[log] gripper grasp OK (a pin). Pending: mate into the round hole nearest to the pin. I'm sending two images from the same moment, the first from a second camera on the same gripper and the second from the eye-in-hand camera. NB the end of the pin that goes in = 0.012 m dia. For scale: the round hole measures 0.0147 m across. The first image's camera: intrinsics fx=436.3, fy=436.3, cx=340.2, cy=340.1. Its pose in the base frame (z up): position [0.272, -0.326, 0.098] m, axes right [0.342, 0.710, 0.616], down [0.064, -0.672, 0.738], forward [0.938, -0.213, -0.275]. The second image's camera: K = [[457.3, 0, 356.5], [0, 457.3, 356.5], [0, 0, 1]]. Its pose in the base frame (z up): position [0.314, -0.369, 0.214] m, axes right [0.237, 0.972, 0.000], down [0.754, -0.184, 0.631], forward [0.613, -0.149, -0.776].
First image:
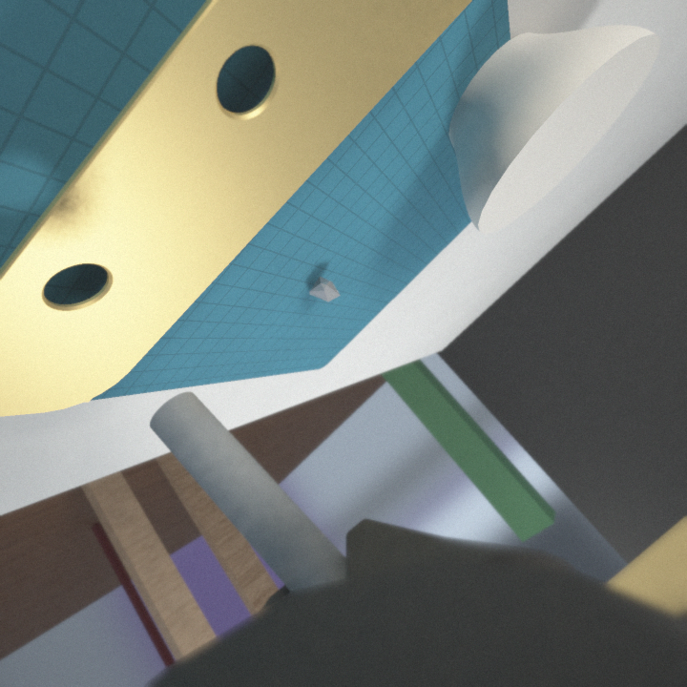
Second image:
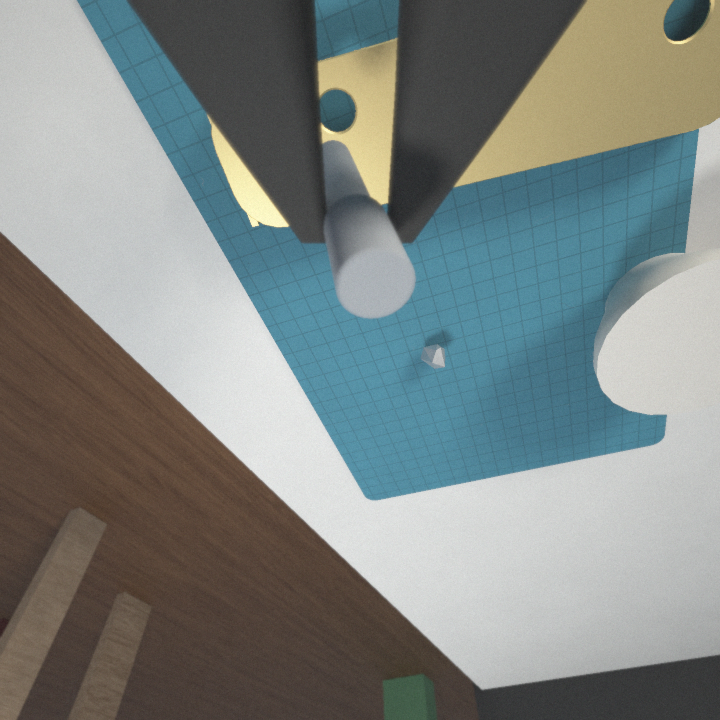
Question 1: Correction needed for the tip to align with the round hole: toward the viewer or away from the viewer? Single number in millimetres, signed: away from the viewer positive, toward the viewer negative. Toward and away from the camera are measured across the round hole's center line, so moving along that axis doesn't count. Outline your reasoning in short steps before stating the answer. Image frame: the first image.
Tip at (173, 410), round hole at (79, 287)
Gap along the axis ≈ 37.4 mm
Pushed straight in, it lands at (98, 296)
Its miss has a component of 16.6 px away from the viewer
Scale that way ≈ 2.62 px/mm
Offset = 16.6 / 2.62 = 6.3 mm
So: -6.3
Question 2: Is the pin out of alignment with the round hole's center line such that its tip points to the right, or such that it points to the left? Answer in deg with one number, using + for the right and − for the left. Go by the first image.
-7
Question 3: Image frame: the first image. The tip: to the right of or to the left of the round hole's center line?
Right
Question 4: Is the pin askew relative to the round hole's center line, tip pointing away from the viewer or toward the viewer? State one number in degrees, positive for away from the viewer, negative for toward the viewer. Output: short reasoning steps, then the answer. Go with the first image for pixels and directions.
Tip at (173, 410)
30 mm back along its center line: (258, 506)
If it were straight, that would be at (244, 520)
The difference has a component of 0.9 px toward the viewer
At about 0.51 px/mm, that's 0.9 / 0.51 = 1.8 mm
Its back end leans asin(1.8 / 30) = 3° that way, so its tip points away from the viewer
So: 3
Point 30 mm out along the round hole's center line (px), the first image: (139, 382)
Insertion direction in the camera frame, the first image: [-0.62, -0.74, 0.27]
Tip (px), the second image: (332, 159)
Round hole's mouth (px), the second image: (336, 111)
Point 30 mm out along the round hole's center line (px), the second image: (333, 131)
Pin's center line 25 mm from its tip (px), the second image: (341, 185)
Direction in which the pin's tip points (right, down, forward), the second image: [-0.14, -0.62, 0.77]
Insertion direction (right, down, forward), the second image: [0.00, -0.63, 0.78]
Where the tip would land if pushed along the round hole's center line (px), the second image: (336, 131)
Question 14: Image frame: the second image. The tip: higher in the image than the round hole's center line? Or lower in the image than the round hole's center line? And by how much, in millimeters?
6.9 mm lower
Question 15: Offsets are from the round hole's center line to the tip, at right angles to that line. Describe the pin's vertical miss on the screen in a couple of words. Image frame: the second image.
Too far down
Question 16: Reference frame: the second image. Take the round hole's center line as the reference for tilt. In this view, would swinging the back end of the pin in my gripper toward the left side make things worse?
No
